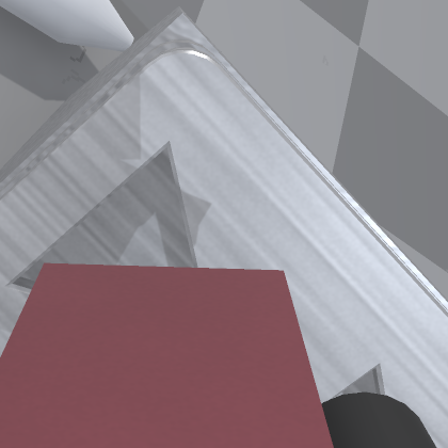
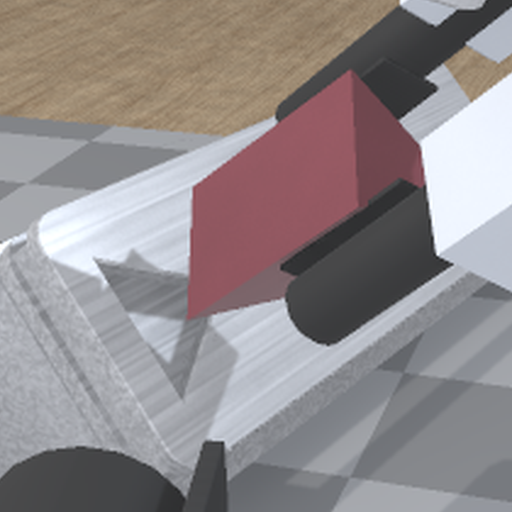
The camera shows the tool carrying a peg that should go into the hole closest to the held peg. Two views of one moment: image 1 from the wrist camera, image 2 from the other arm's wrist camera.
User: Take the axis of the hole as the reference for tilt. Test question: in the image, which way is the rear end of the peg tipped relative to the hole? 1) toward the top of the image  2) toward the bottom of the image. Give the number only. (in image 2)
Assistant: 2
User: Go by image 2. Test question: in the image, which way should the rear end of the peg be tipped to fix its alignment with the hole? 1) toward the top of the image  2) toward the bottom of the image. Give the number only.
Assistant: 1
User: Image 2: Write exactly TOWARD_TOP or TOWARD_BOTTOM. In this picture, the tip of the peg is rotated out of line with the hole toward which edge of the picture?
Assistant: TOWARD_TOP
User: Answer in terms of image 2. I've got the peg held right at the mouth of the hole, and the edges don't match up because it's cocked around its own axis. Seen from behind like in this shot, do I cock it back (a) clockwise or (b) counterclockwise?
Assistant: b
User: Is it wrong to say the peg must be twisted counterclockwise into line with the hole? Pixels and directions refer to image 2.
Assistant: No
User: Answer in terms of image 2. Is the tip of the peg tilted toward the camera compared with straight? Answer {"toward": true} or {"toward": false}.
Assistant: {"toward": false}
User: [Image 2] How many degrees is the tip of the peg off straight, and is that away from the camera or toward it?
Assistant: 2°, away from the camera
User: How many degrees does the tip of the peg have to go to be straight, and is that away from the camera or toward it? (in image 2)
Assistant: 2°, toward the camera
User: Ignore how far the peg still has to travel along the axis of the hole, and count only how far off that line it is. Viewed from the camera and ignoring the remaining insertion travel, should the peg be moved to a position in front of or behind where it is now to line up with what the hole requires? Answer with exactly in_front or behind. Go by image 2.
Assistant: in_front
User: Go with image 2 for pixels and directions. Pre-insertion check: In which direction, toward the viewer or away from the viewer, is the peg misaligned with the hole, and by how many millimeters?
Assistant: Away from the viewer, 6.1 mm
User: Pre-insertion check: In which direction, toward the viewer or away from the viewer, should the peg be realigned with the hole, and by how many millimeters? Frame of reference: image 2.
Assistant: Toward the viewer, 6.1 mm
